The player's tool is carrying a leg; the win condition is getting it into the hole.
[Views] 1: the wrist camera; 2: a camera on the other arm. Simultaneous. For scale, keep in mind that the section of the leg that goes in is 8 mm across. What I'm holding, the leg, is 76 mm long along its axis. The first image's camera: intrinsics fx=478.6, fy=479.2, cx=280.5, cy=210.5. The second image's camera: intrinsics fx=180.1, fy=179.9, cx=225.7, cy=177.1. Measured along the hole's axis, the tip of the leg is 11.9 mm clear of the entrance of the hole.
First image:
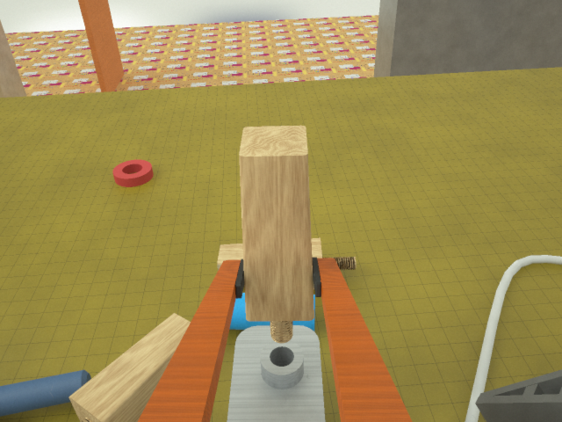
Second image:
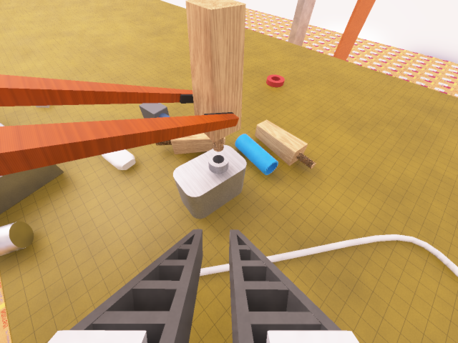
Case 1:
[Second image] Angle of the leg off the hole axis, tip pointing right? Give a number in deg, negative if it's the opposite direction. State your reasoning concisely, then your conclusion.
Tip at (218, 148)
50 mm back along its center line: (216, 74)
If it were straight, that would be at (216, 74)
The difference has a component of 0.0 px left
At about 2.02 px/mm, that's 0.0 / 2.02 = 0.0 mm
Its tail end leans asin(0.0 / 50) = 0° that way
Answer: 0

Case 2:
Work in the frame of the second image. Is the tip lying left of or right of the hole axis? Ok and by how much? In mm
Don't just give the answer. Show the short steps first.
Tip at (218, 148), hole at (218, 159)
Gap along the axis ≈ 11.9 mm
Pushed straight in, it lands at (218, 159)
Its miss has a component of 0.1 px right
Scale that way ≈ 1.3 px/mm
Offset = 0.1 / 1.3 = 0.1 mm
Answer: 0.1 mm right

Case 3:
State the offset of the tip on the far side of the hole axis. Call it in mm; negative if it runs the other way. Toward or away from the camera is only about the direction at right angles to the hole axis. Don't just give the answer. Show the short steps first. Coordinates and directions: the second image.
The second image: tip at (218, 148), hole at (218, 159)
The first image: tip at (281, 335), hole at (281, 356)
Let g be the gap along the axis, d the offset away from the second image's camera, and s the offset to the right in the second image
s ≈ 0.1 mm
In the second image it looks 7.8 mm out along the axis: 0.68 g + 0.73 d = 7.8
In the first image it looks 0.3 mm across the axis (right is positive): -0.79 d + 0.62 s = 0.3
Solving: g = 11.8 mm, d = -0.3 mm
Answer: -0.3

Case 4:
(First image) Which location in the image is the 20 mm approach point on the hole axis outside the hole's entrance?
(280, 318)

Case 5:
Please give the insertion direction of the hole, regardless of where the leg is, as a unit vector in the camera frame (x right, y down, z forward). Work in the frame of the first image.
[0.03, 0.82, 0.57]

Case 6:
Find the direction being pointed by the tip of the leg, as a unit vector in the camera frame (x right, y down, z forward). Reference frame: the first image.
[0.03, 0.82, 0.57]

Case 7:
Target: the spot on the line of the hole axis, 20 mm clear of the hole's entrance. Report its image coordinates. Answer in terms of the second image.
(218, 139)

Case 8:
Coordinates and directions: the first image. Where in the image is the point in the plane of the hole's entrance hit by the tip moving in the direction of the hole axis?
(282, 356)
